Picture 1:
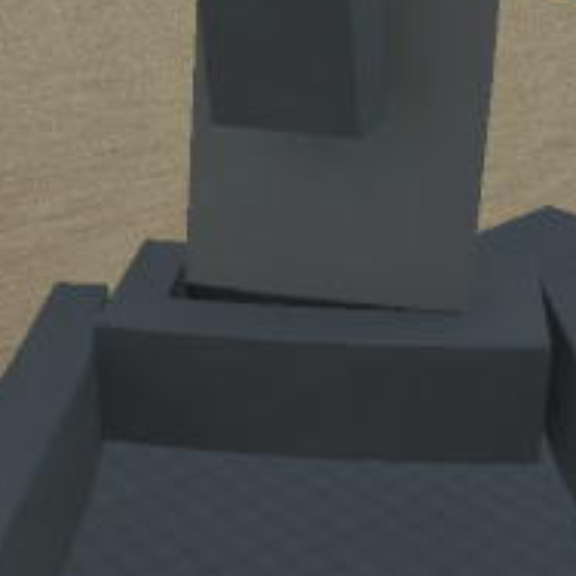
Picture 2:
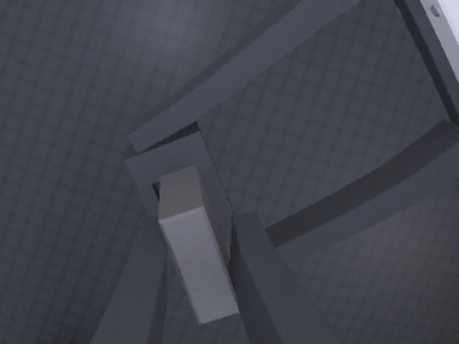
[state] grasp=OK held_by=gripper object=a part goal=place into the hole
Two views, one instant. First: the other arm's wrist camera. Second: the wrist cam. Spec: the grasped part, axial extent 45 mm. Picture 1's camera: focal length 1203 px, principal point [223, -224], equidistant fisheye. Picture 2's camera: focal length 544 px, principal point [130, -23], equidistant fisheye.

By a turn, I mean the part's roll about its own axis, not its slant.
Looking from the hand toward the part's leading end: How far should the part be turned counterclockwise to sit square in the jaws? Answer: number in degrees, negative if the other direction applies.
-19

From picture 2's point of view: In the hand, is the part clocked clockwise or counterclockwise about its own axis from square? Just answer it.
Counterclockwise

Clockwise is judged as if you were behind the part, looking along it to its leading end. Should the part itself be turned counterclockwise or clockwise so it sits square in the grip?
Clockwise
